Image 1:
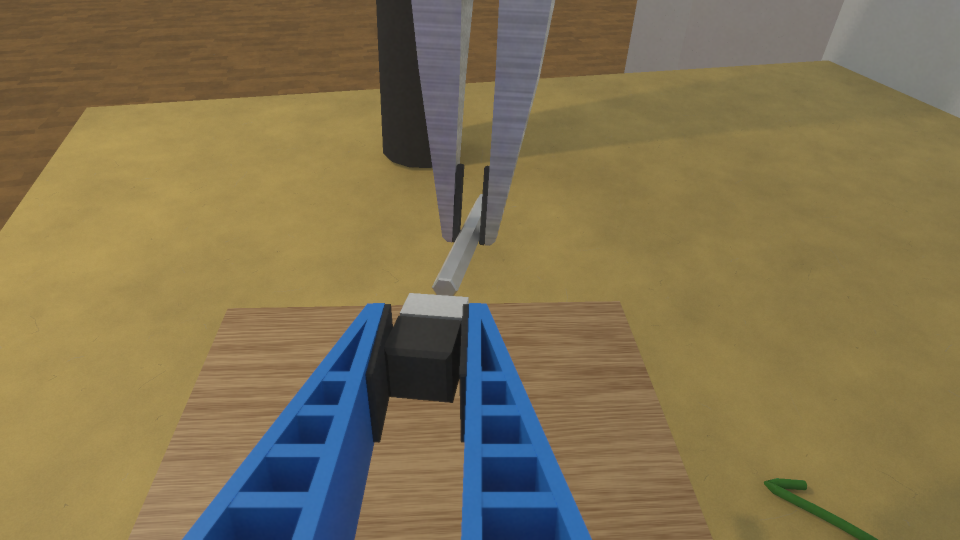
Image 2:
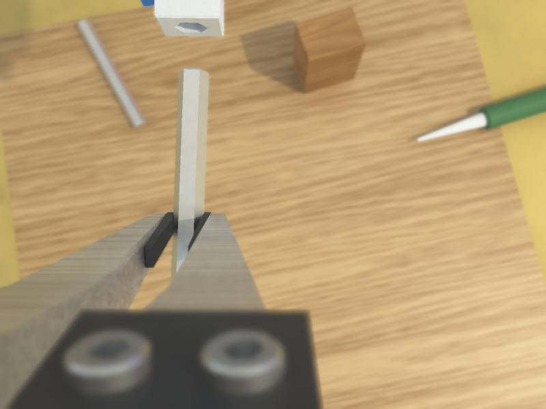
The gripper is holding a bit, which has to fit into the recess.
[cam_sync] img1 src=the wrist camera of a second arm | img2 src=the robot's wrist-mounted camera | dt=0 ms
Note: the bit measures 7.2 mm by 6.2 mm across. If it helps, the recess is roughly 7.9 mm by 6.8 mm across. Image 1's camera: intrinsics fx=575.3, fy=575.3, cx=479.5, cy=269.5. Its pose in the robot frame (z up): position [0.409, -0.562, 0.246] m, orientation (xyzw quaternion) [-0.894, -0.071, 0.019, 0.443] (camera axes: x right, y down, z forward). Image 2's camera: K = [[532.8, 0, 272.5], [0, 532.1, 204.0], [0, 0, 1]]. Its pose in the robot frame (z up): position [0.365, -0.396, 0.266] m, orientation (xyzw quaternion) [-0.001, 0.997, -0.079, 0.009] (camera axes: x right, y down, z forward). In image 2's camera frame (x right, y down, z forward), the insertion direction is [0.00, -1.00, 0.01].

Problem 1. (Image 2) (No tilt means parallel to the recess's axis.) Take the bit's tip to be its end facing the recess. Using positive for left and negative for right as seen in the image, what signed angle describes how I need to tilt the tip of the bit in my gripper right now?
2°
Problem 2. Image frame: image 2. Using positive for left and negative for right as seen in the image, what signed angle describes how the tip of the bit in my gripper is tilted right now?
-2°
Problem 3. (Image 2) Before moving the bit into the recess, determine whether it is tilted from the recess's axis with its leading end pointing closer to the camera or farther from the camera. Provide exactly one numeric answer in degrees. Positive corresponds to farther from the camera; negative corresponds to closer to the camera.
-1
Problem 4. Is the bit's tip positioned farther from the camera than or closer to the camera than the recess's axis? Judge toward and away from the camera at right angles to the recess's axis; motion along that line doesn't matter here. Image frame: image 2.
closer
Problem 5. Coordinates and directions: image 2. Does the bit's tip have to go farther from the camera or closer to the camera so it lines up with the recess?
farther
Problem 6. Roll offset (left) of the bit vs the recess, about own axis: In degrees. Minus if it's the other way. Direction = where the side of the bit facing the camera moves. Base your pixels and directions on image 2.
+2
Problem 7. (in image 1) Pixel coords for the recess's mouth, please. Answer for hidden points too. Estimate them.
(439, 317)
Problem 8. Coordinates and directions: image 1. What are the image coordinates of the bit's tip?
(444, 289)
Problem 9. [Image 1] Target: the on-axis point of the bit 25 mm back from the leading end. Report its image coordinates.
(463, 249)
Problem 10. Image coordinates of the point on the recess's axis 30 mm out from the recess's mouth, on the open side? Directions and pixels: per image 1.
(460, 262)
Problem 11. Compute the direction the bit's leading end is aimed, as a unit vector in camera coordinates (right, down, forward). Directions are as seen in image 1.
[-0.17, 0.46, -0.87]
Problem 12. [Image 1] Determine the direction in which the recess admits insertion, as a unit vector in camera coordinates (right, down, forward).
[-0.14, 0.47, -0.87]
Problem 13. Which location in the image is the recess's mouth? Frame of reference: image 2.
(191, 27)
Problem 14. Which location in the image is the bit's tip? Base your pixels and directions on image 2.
(193, 70)
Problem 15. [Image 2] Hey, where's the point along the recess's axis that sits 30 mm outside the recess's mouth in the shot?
(190, 155)
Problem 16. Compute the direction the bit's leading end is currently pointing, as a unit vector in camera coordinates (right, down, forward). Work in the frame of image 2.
[0.04, -1.00, -0.01]
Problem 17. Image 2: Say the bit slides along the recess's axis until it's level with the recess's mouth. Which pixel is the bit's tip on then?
(194, 25)
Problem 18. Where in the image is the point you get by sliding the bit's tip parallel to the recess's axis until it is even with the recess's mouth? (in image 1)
(436, 311)
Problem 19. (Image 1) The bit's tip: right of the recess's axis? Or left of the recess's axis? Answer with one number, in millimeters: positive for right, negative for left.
-1.4
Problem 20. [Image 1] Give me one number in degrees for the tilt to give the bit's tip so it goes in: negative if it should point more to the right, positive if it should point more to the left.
-2°
